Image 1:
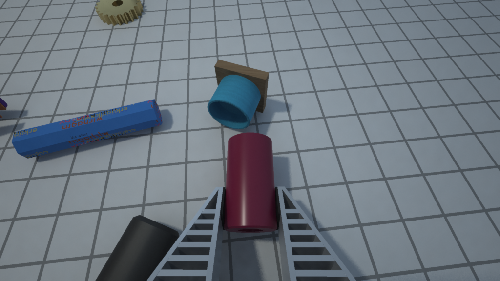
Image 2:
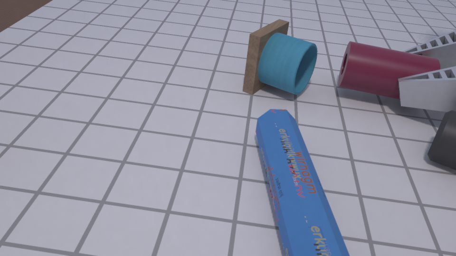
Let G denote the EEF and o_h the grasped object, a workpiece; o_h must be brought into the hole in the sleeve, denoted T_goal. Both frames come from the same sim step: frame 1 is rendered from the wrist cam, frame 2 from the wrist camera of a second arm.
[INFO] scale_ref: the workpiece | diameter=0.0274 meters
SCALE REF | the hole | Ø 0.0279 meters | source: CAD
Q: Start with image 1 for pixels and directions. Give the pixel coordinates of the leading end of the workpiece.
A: [249, 143]

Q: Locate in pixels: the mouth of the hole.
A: [228, 115]

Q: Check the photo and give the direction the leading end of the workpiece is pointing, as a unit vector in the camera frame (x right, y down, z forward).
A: [0.00, -0.89, 0.46]

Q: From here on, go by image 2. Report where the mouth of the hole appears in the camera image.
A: [305, 69]

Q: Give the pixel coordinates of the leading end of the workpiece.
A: [344, 64]

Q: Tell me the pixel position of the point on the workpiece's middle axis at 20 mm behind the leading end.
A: [378, 71]

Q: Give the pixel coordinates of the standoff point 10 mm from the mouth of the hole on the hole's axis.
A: [322, 75]

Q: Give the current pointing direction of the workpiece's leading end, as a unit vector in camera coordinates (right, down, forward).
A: [-0.97, -0.22, 0.11]

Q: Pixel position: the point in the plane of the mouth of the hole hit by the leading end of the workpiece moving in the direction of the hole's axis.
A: [320, 56]

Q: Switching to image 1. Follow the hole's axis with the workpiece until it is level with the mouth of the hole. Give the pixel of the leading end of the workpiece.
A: [257, 123]

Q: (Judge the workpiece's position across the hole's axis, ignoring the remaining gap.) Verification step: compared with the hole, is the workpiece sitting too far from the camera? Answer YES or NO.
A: NO

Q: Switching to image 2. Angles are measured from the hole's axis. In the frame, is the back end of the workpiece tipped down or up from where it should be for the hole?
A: up

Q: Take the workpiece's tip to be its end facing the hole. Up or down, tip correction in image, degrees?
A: Up 6°
